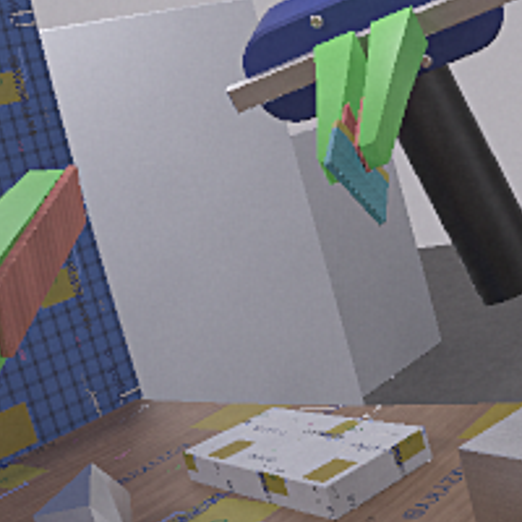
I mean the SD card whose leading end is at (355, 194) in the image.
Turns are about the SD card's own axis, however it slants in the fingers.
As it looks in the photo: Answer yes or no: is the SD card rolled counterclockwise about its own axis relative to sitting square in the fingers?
Yes

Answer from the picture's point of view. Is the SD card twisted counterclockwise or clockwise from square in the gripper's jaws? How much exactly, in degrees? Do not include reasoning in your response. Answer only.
Counterclockwise, 16°

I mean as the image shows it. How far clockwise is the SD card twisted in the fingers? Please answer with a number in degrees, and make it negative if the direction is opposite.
-16

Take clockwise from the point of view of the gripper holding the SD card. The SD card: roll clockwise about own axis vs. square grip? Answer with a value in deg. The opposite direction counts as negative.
16
